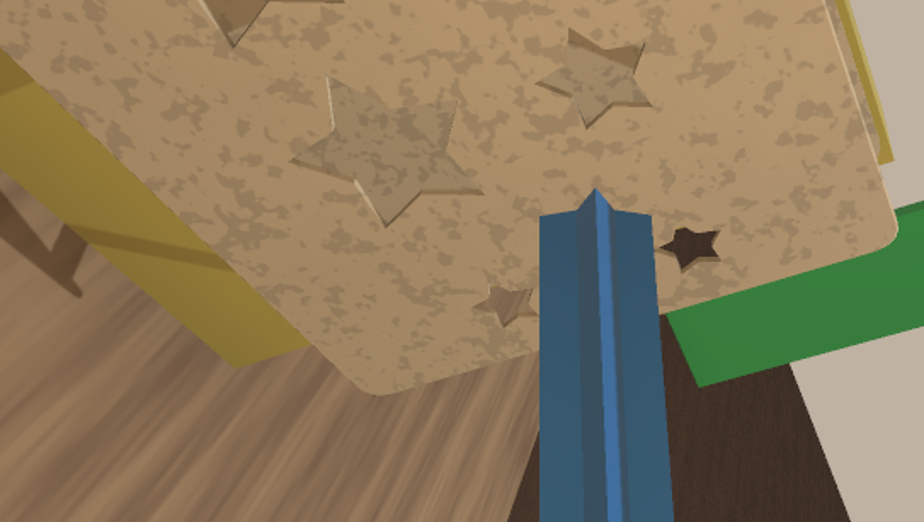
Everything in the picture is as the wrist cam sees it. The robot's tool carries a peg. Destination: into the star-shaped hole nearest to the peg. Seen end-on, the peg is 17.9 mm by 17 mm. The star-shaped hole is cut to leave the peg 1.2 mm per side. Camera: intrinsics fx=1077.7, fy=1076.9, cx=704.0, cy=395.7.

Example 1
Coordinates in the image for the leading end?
(595, 222)
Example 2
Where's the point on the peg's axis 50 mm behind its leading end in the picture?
(605, 495)
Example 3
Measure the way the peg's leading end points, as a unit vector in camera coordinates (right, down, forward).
[-0.08, -0.84, 0.53]
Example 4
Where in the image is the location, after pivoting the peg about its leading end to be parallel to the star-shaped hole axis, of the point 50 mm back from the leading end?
(588, 477)
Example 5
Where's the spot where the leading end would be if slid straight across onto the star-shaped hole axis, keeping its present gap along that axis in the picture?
(593, 218)
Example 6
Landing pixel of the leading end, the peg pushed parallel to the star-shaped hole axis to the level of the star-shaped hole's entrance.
(599, 83)
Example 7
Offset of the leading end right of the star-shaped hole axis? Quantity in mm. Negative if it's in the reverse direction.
+0.3
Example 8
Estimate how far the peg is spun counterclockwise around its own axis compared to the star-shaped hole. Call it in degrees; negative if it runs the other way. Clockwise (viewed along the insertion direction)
-25
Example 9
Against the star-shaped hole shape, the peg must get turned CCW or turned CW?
CCW
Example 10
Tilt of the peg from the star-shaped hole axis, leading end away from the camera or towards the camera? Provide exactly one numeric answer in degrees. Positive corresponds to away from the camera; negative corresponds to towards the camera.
-6
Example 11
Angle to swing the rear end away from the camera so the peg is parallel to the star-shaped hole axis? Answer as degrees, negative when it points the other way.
-6
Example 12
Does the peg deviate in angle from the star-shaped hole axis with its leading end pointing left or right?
left
